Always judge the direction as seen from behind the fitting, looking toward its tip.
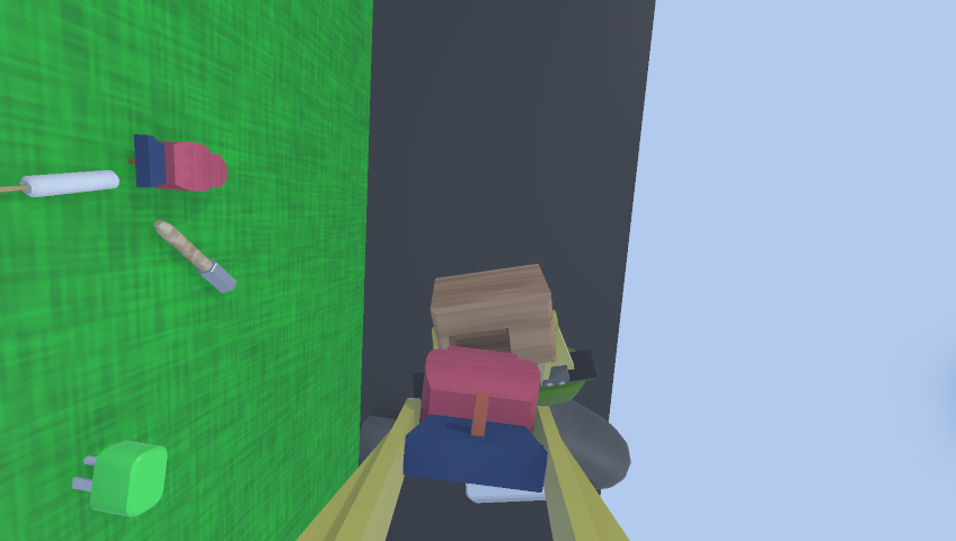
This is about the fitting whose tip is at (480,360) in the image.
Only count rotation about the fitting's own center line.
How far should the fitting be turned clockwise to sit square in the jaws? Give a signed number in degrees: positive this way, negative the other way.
-4

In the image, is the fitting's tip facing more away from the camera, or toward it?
Away
